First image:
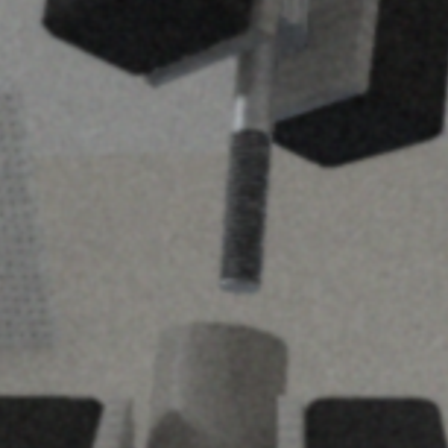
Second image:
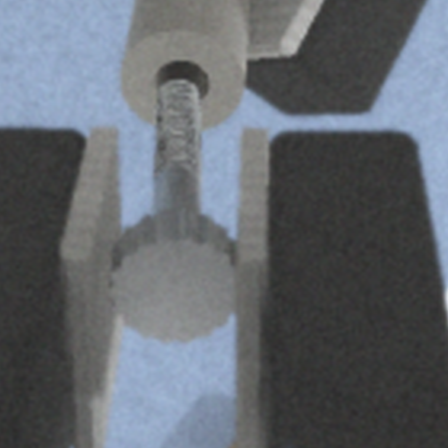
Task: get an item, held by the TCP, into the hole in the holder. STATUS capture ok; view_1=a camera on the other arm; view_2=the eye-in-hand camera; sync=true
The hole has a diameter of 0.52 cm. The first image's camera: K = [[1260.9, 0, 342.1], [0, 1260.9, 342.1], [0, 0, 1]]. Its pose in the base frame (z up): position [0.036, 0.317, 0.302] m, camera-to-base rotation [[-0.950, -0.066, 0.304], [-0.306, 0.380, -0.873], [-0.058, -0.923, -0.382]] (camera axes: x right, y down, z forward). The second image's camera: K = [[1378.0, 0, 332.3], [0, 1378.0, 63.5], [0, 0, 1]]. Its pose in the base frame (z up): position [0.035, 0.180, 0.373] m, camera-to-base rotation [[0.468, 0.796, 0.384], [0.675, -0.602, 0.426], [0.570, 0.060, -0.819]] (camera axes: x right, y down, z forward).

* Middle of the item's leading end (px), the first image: (239, 288)
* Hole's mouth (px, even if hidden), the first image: (222, 346)
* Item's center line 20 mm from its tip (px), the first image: (255, 80)
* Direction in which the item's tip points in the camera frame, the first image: [-0.05, 0.97, -0.25]
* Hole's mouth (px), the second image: (182, 83)
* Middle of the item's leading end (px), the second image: (178, 97)
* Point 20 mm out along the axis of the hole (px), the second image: (163, 222)
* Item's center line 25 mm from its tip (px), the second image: (176, 267)
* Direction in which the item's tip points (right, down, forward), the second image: [-0.09, -0.48, 0.87]
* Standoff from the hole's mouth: 5 mm
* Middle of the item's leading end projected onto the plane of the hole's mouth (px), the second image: (182, 66)
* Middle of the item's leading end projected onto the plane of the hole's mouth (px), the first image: (235, 341)
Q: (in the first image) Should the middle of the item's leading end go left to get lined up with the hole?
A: Yes
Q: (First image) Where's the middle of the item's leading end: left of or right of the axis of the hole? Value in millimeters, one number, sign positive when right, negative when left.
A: 1
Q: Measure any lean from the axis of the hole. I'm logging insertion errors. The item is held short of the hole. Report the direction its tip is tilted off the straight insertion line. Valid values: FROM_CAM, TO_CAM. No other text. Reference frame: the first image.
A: FROM_CAM
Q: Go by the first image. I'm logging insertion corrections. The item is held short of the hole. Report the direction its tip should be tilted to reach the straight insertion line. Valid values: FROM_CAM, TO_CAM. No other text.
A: TO_CAM
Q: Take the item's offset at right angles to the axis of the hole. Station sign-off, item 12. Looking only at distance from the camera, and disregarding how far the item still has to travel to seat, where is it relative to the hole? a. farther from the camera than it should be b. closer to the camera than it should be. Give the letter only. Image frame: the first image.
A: b
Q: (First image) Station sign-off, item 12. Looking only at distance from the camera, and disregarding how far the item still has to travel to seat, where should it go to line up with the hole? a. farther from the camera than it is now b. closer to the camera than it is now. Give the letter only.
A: a
